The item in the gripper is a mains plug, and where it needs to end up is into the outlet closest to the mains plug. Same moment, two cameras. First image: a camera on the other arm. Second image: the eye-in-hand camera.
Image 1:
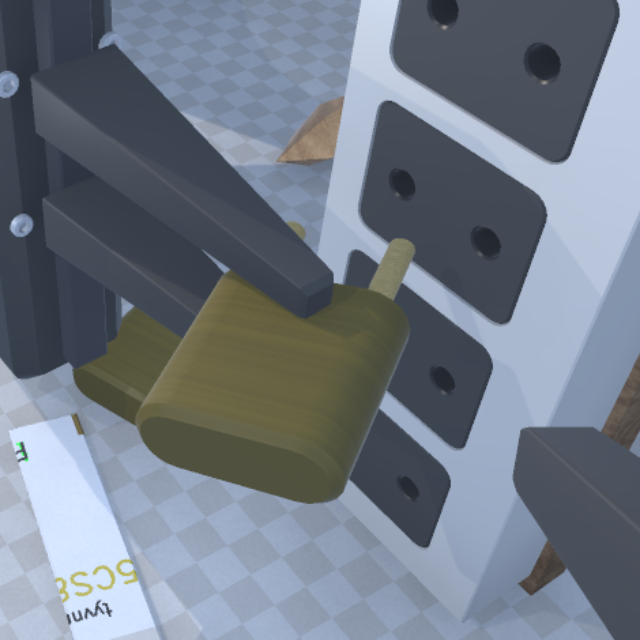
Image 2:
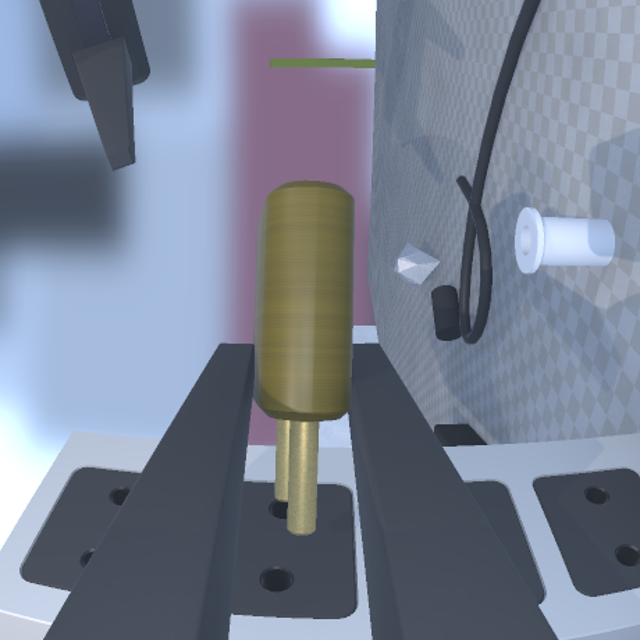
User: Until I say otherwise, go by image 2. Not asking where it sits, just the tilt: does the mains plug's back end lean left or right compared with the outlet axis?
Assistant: right
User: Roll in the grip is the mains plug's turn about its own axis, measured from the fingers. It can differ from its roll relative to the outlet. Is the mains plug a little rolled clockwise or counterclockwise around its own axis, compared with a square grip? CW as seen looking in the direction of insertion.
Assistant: counterclockwise
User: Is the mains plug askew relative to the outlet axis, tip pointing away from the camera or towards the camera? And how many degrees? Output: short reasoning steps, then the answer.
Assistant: If it were straight, the mains plug would be seen about 44° from end-on
It's seen about 73° from end-on
Its back end leans 73 - 44 = 29° away from the camera, so its tip points towards the camera
=> towards, 29 degrees
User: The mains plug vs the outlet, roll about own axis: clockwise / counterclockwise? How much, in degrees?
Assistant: counterclockwise, 10 degrees
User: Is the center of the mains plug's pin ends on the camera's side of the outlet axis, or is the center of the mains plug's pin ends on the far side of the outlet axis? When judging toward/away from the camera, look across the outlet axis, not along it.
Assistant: camera's side
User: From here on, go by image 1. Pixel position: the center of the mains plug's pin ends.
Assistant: (347, 237)
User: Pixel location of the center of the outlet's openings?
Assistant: (442, 212)
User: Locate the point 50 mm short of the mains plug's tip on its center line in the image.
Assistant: (238, 445)
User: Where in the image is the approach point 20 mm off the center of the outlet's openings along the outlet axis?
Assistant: (356, 257)
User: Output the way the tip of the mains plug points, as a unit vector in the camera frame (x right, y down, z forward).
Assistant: [0.48, -0.62, 0.62]
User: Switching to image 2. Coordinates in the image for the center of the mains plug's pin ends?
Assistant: (293, 514)
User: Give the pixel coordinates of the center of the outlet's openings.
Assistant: (280, 541)
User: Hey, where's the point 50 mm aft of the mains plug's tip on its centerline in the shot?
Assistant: (301, 221)
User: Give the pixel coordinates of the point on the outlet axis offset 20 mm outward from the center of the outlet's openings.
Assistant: (277, 467)
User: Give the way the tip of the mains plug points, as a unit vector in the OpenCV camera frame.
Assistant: [-0.03, 0.99, -0.16]
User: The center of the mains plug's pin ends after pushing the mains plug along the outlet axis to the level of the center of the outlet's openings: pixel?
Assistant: (294, 568)
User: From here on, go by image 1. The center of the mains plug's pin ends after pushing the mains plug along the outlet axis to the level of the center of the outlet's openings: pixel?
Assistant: (410, 205)
